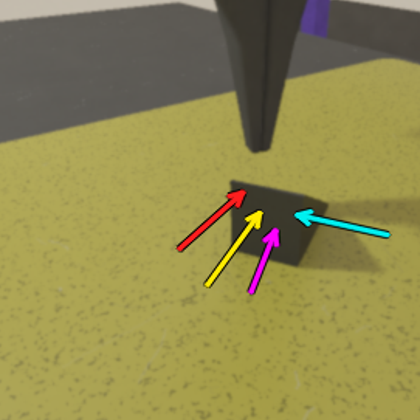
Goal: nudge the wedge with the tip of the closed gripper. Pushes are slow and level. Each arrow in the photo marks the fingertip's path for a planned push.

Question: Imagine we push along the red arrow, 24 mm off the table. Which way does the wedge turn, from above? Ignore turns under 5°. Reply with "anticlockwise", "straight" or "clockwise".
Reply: clockwise
